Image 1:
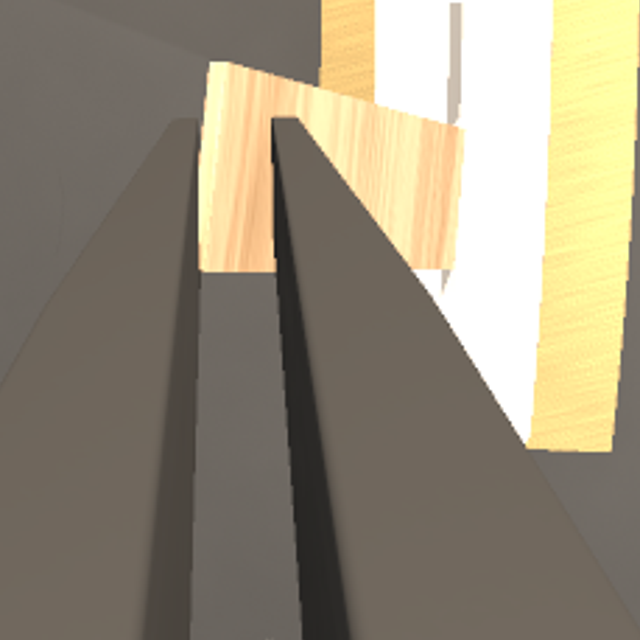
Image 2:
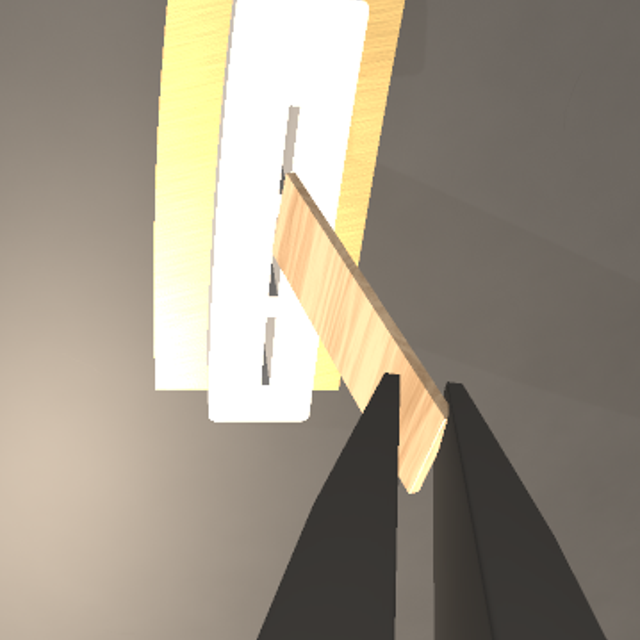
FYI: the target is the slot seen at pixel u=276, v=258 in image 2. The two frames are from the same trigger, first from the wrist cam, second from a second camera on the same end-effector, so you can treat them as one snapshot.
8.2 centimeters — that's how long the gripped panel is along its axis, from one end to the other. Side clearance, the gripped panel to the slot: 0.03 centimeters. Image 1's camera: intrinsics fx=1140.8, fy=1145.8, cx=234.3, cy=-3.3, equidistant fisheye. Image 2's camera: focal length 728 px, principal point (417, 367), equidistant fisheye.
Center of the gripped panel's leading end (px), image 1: (454, 198)
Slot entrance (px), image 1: (455, 70)
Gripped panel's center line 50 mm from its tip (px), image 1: (329, 182)
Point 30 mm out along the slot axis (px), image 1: (440, 84)
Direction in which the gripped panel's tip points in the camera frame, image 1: [0.54, 0.20, 0.82]
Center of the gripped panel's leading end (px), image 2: (282, 213)
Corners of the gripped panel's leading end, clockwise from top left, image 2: (285, 172), (294, 171), (279, 250), (271, 251)
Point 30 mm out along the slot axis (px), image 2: (286, 308)
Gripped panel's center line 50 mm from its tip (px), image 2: (361, 344)
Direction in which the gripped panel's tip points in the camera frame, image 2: [-0.47, -0.72, 0.52]
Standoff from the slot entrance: 17.9 mm
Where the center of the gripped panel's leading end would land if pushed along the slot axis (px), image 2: (277, 188)
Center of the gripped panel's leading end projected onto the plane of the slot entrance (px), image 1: (462, 181)
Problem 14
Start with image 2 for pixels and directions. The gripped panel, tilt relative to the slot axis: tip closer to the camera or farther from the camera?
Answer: Closer
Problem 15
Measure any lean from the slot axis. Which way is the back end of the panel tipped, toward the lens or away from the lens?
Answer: Away from the lens
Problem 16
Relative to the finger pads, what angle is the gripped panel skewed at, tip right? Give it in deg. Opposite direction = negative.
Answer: -32
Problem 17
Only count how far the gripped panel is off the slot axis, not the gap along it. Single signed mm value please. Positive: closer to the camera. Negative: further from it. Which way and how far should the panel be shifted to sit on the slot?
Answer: -22.1
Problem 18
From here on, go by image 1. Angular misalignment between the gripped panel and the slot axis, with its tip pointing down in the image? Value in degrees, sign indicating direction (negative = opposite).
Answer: 13
